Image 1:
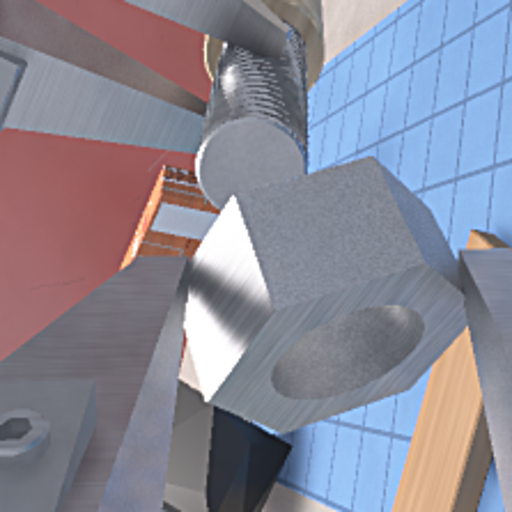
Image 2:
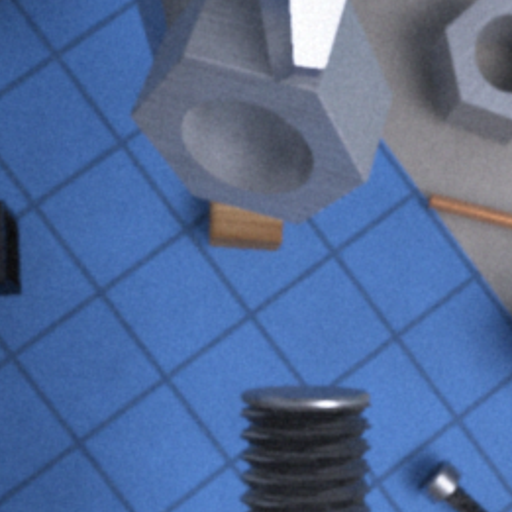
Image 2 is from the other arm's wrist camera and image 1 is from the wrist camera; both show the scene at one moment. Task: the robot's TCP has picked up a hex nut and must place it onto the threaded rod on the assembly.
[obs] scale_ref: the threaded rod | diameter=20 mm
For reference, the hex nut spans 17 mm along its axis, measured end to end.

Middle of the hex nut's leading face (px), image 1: (305, 244)
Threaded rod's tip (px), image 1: (251, 170)
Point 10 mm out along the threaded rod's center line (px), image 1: (249, 197)
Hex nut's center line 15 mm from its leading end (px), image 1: (343, 340)
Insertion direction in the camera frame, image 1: [-0.01, -0.28, 0.96]
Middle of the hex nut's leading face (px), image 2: (247, 149)
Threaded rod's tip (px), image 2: (305, 391)
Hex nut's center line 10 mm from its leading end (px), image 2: (266, 98)
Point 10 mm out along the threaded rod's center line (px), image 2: (305, 323)
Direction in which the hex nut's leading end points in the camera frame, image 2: [-0.27, 0.89, -0.37]
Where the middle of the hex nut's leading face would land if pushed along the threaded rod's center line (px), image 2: (248, 387)
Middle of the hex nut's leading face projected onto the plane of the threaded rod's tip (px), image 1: (304, 141)
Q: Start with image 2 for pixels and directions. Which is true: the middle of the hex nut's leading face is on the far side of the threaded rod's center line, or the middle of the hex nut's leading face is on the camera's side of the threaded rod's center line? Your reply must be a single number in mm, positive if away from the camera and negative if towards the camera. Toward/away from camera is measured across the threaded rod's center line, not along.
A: 6.1
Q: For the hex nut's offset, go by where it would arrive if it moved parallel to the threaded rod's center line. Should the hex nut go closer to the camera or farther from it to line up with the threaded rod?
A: Closer
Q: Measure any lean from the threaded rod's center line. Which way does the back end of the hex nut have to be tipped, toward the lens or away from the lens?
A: Toward the lens
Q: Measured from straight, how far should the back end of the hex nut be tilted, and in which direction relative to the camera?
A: 29°, toward the camera
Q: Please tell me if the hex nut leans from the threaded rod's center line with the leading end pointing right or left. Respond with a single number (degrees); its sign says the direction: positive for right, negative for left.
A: -16
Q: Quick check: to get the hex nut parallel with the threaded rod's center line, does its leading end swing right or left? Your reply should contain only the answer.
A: Right
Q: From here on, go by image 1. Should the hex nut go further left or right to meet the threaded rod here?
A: left
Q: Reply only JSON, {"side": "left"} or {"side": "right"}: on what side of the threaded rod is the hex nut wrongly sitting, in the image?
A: {"side": "right"}
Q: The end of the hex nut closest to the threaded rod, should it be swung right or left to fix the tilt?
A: It should be swung right.
